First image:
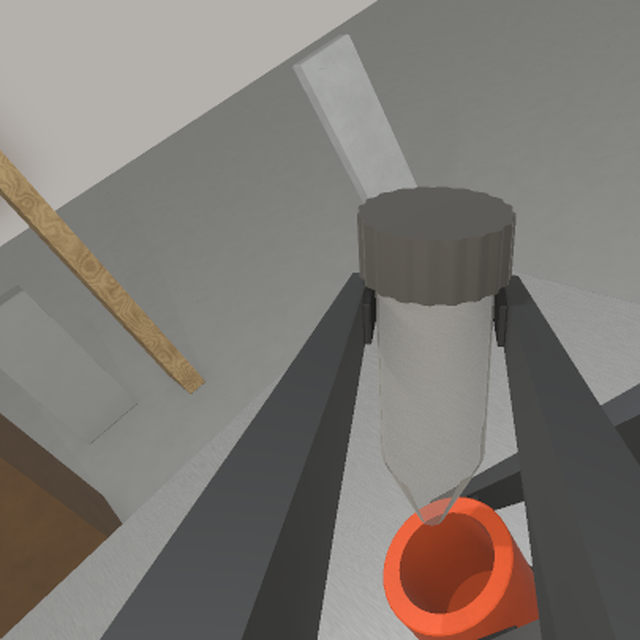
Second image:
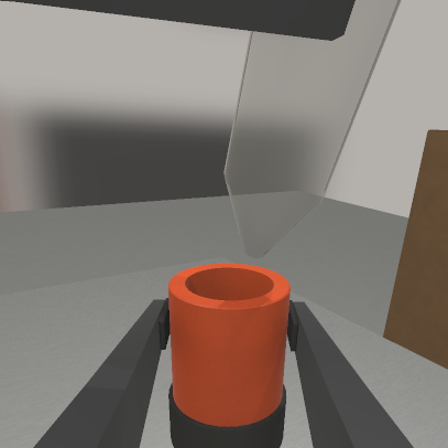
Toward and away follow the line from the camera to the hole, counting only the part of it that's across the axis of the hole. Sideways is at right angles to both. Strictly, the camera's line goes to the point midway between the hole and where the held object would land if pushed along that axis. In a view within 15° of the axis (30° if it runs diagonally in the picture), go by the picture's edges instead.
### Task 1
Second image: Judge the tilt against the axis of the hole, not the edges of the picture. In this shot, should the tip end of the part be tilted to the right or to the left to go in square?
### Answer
It should be tilted to the right.
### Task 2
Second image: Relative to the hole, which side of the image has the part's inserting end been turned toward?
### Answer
Left
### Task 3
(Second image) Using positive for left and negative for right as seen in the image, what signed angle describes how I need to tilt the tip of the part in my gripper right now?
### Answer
-10°
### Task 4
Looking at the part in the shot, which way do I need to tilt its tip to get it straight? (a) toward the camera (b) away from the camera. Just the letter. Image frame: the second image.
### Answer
a
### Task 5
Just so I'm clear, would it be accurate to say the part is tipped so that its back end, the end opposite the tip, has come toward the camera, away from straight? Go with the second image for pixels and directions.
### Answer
Yes
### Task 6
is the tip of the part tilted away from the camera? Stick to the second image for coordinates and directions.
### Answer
yes
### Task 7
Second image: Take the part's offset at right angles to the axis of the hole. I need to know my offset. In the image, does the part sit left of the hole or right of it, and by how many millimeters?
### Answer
Right of it, 7.4 mm
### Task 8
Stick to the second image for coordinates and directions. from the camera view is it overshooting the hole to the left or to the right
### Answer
to the right
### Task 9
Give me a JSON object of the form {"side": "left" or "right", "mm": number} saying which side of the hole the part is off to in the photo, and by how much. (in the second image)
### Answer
{"side": "right", "mm": 7.4}
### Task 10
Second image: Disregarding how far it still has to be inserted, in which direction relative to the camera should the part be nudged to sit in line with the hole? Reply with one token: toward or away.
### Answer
away
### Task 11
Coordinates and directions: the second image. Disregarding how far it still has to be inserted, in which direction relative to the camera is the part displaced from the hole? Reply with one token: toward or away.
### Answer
toward
